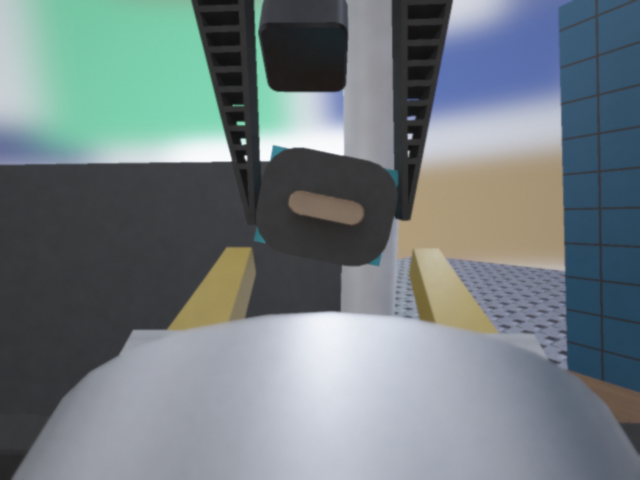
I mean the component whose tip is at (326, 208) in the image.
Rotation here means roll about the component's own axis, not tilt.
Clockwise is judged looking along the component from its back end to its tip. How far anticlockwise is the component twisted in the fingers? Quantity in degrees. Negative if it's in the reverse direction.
+13
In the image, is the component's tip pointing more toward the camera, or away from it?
Toward
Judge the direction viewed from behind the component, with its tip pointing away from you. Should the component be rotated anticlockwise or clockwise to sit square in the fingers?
Clockwise
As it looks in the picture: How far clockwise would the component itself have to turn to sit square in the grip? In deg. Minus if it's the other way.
-13
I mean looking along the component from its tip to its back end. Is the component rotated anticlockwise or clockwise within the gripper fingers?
Clockwise
